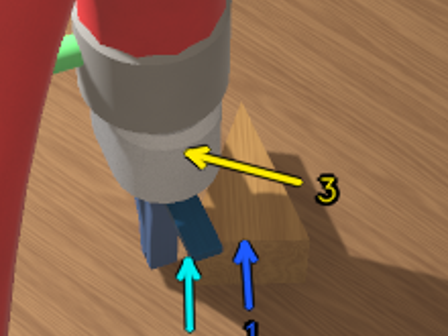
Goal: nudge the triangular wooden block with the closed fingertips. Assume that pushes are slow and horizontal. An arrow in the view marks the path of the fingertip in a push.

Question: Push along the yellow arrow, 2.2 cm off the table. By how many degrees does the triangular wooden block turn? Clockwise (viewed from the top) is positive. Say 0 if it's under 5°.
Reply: -40
